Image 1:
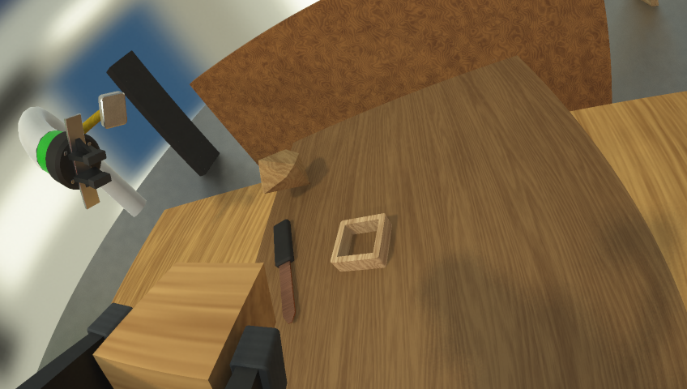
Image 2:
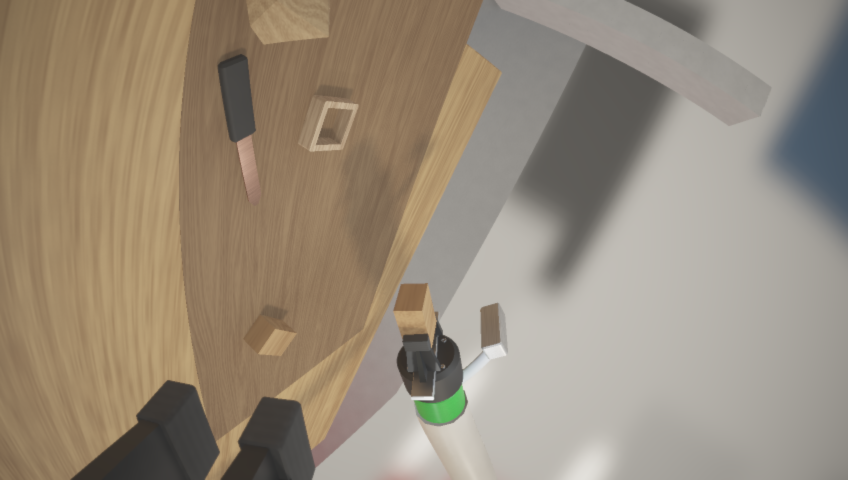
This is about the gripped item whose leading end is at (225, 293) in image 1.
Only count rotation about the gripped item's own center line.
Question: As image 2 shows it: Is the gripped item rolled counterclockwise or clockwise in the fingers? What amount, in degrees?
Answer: clockwise, 4 degrees
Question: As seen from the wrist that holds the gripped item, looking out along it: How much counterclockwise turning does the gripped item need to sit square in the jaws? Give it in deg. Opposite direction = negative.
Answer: -4
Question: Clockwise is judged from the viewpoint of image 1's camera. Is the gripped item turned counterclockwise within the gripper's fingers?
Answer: yes
